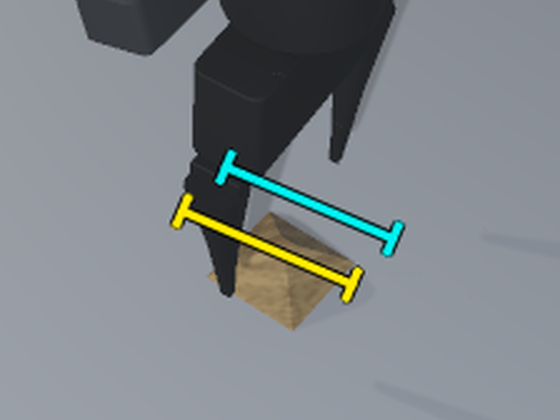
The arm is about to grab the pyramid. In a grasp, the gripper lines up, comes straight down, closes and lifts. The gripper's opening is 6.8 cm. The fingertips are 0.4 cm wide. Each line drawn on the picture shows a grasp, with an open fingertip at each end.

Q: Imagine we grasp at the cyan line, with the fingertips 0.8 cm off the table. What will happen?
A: The fingers miss it, and close on air.
